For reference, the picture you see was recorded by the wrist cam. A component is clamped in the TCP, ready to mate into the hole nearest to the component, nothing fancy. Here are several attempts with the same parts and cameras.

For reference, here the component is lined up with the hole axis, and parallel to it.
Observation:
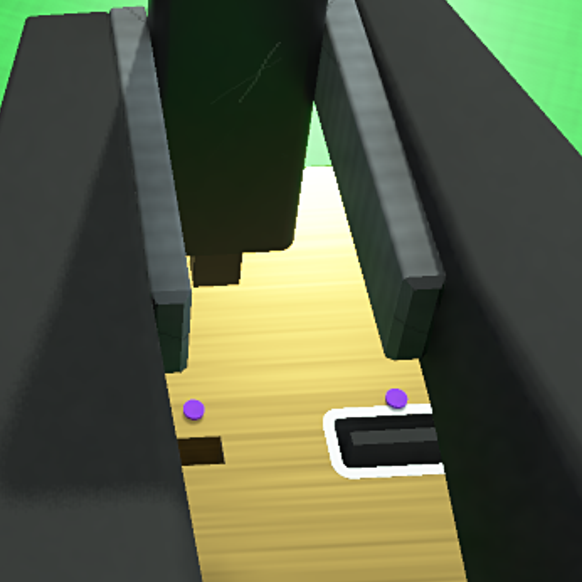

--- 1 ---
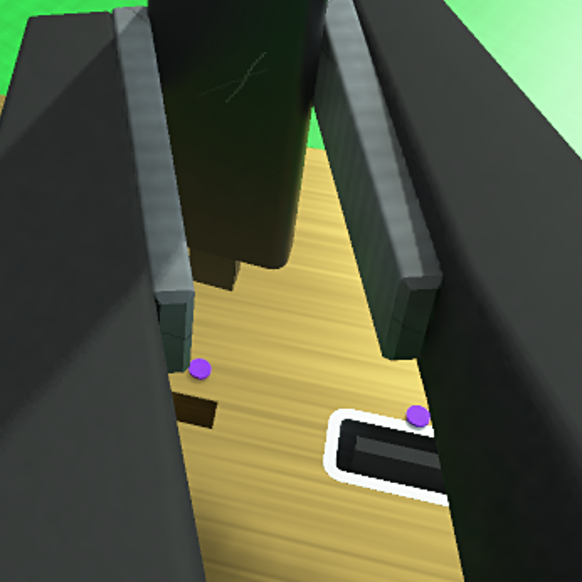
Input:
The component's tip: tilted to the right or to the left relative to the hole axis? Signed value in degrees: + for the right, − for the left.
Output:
0.0
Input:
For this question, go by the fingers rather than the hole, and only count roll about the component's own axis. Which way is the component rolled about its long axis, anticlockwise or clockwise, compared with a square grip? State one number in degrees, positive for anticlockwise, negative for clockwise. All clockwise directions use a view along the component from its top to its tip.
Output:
-23.2
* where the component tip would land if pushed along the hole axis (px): [202, 405]

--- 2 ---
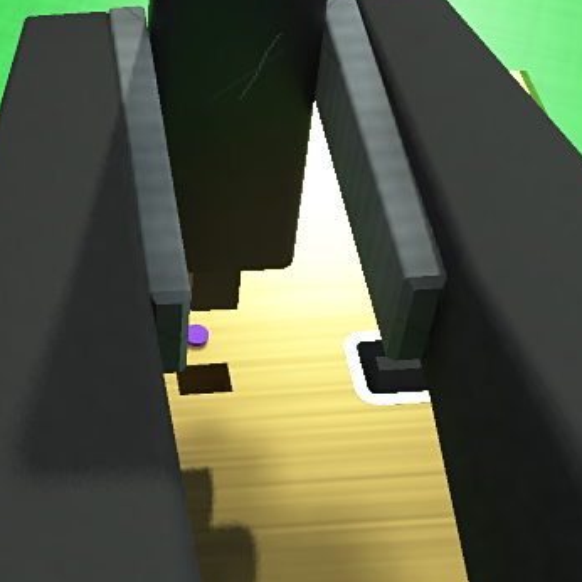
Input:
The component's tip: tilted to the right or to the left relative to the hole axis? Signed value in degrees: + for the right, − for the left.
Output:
-1.9
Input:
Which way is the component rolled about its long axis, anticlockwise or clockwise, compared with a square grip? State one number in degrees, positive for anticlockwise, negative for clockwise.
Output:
0.0
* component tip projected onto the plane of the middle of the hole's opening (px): [209, 367]

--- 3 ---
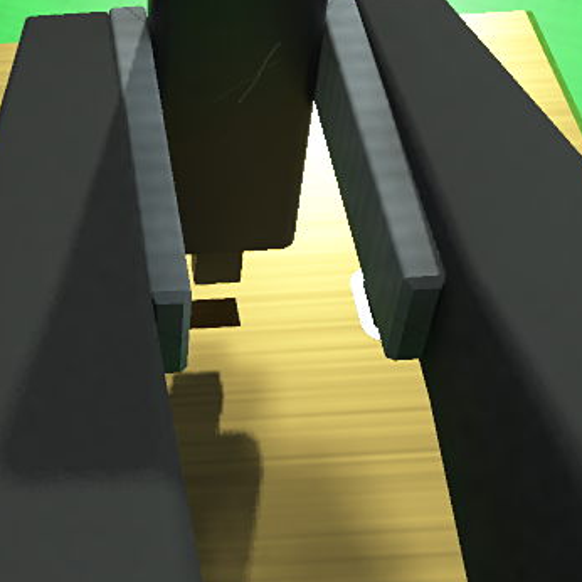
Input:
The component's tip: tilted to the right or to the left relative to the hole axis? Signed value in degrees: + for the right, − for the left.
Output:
+0.2
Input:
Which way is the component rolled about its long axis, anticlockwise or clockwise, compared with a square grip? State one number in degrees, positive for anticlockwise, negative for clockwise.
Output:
0.0
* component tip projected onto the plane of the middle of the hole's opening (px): [211, 313]

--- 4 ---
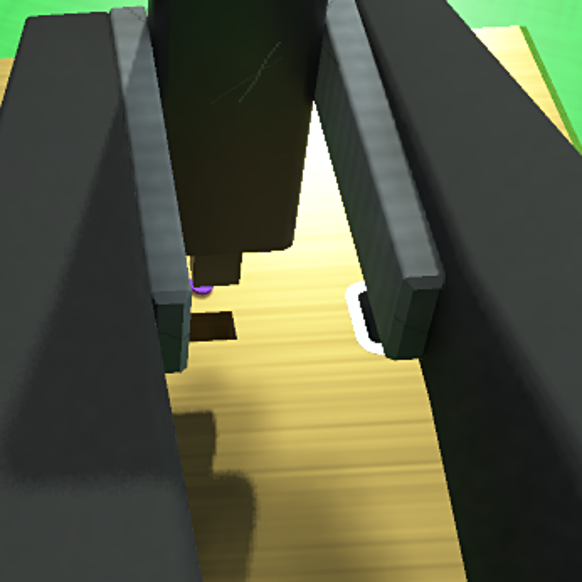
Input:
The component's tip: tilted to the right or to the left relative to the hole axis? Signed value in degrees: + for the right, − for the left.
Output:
0.0
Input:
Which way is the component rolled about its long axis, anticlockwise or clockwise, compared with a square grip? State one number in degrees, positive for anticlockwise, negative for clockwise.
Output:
0.0
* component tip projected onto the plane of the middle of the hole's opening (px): [209, 328]

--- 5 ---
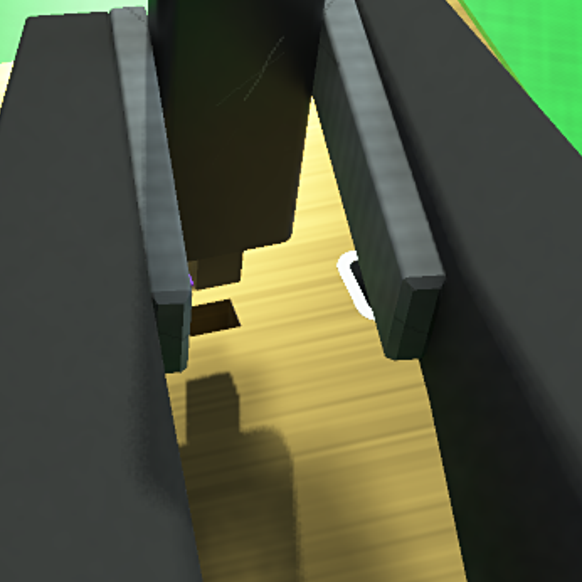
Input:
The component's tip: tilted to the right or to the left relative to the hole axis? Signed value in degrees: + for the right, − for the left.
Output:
0.0
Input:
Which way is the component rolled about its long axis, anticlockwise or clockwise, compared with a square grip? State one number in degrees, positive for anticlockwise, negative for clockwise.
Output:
+9.8
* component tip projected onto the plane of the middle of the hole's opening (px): [210, 316]

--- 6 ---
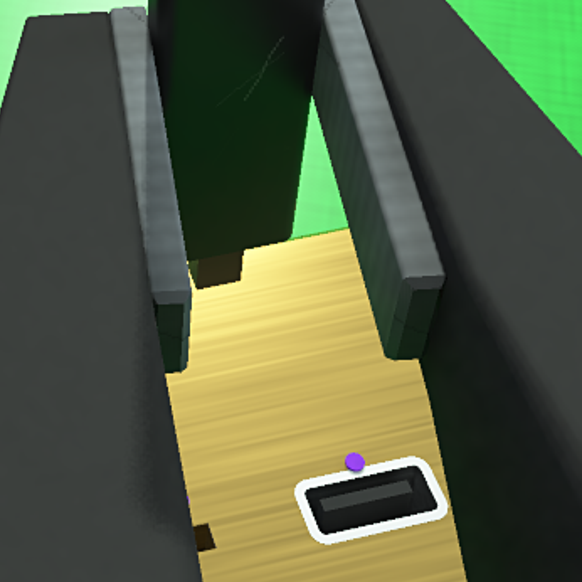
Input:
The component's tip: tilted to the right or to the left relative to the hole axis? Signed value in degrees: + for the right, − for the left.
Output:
0.0
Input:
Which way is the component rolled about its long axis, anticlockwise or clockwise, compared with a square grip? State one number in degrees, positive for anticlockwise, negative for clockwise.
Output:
+10.0
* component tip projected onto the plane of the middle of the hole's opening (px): [192, 541]

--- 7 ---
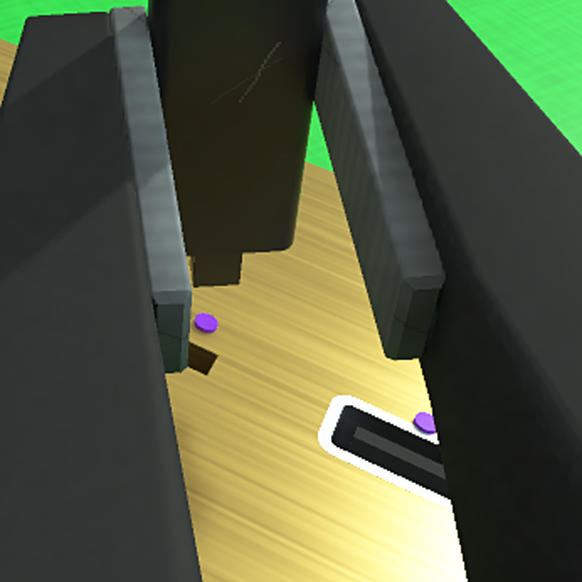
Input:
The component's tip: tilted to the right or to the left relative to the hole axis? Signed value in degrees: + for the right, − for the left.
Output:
+7.6
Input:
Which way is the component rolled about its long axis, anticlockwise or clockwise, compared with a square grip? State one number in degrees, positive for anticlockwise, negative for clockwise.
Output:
0.0
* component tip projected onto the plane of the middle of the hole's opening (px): [189, 354]
